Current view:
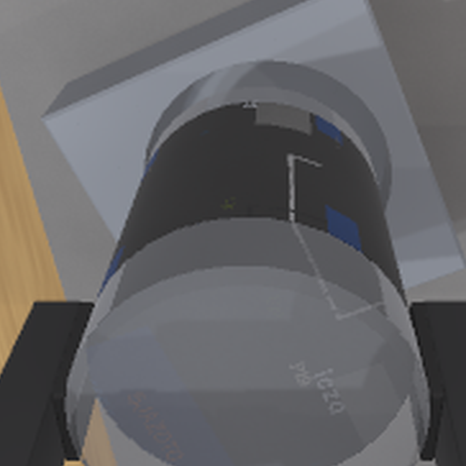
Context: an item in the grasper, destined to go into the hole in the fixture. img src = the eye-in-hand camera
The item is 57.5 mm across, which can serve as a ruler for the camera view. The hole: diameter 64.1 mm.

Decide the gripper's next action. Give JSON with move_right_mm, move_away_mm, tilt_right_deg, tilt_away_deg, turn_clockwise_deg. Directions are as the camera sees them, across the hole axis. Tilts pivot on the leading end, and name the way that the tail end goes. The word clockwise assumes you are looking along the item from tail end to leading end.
{"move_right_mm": 1.8, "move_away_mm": -0.1, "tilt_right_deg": 0, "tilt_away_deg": 0, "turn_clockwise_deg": 0}
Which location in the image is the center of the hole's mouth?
(268, 181)
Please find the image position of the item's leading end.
(260, 194)
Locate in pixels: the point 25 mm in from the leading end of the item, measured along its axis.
(257, 243)
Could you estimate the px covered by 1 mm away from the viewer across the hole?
3.5
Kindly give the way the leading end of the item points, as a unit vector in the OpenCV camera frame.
[0.00, -0.48, 0.88]
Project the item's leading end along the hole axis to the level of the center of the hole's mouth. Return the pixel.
(261, 181)
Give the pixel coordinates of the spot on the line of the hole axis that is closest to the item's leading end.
(267, 195)
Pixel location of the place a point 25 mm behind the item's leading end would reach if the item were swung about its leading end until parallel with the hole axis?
(257, 244)
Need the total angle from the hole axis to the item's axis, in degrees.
0.4
